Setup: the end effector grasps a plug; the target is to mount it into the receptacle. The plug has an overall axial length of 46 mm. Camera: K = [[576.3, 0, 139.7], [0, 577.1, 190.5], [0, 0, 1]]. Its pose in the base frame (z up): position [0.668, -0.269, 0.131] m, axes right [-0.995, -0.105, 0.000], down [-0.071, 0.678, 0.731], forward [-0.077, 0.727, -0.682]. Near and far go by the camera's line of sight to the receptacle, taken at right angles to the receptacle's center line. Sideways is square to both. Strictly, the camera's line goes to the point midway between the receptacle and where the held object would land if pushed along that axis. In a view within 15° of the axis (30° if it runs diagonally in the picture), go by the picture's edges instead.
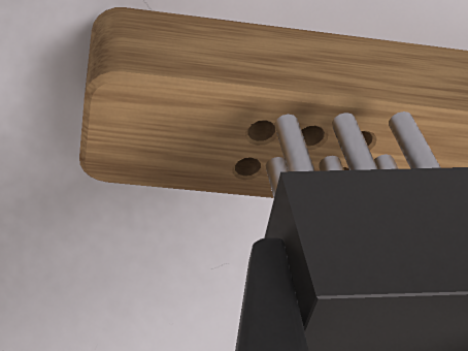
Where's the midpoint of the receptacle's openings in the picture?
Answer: (302, 156)
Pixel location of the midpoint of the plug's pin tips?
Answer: (336, 143)
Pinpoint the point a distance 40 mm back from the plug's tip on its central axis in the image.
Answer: (399, 302)
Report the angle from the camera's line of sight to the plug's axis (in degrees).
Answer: 46 deg
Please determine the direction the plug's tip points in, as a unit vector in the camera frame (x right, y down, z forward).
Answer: [-0.04, -0.73, 0.69]
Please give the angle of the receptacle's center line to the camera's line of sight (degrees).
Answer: 46 deg
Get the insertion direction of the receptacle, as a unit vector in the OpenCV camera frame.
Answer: [0.00, -0.73, 0.68]
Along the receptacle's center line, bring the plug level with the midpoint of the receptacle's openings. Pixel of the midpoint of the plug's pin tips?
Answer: (326, 114)
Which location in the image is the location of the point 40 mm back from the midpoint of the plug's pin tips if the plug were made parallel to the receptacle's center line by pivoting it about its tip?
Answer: (391, 303)
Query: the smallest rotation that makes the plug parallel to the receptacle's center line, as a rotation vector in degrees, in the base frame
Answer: [-1, 2, 0]
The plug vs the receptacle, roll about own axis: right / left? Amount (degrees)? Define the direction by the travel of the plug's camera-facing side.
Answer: left, 8 deg
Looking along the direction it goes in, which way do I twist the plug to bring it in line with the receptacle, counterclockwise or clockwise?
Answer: Twist it 8° clockwise.
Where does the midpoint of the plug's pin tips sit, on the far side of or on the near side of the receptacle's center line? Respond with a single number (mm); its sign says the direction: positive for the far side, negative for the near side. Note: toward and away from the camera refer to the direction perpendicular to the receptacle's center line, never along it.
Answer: -11.0
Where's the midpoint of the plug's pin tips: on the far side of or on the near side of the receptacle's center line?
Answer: near side
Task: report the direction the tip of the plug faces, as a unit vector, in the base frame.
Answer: [0.03, 0.01, -1.00]
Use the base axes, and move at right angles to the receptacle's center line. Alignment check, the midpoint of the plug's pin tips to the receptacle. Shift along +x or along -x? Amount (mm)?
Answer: +x, 1.2 mm
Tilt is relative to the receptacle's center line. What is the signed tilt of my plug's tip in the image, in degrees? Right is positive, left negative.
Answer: -2°
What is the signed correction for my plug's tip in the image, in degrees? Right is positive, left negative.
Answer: 2°
